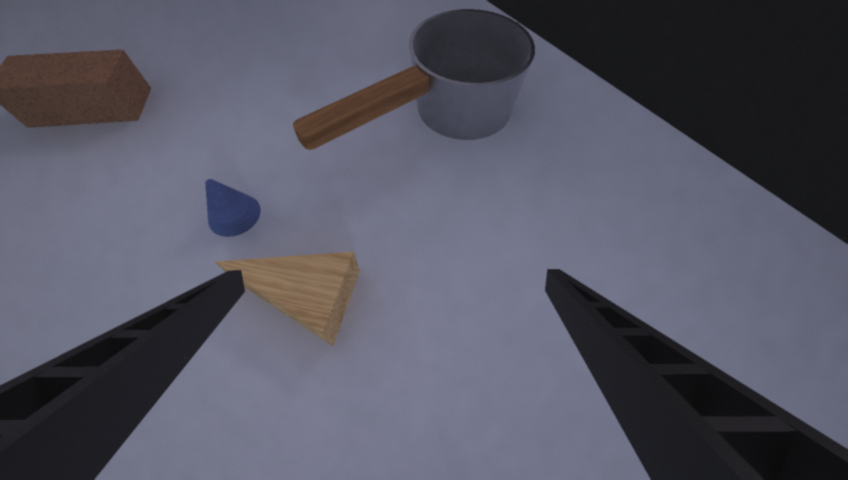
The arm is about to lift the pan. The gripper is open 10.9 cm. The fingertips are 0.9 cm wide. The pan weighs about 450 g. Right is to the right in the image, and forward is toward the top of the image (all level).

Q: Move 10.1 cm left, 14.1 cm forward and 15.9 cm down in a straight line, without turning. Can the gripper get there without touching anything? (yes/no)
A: no
